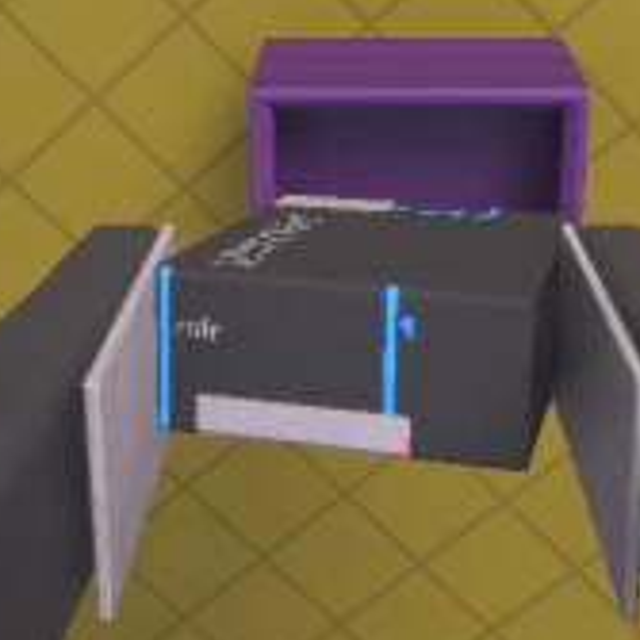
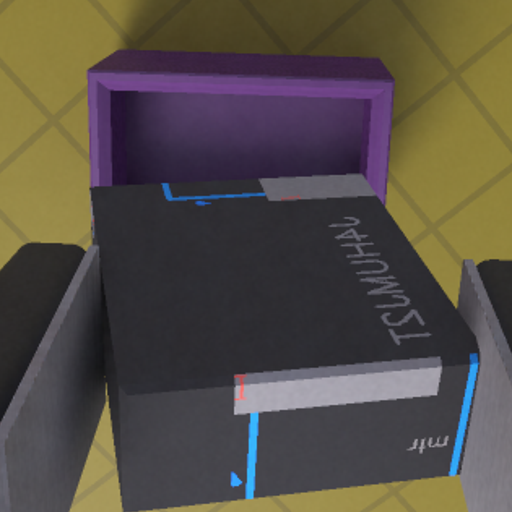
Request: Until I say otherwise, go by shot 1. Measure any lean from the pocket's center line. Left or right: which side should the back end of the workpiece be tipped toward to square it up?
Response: Right

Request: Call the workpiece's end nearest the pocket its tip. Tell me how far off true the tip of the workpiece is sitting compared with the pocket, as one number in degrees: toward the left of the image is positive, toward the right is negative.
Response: -12.8°

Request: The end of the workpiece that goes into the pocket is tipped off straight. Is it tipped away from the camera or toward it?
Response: away

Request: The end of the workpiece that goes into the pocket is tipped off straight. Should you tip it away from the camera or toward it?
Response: toward

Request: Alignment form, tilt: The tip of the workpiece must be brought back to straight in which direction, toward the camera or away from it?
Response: The tip must be brought back 13.4° toward the camera.

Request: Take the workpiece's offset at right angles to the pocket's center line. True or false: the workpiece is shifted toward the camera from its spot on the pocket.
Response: True

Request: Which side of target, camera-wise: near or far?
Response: Near.
